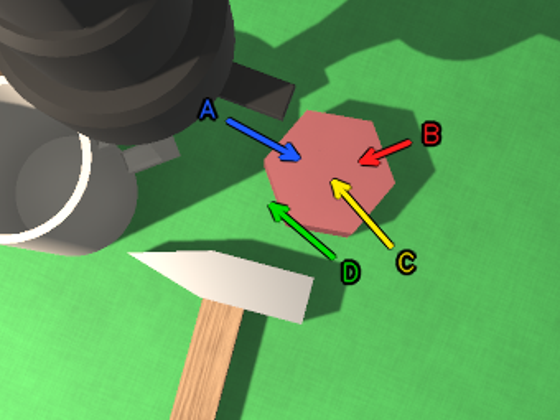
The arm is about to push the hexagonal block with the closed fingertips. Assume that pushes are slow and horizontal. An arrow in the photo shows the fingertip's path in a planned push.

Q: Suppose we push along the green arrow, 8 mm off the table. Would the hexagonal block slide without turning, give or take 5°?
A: No
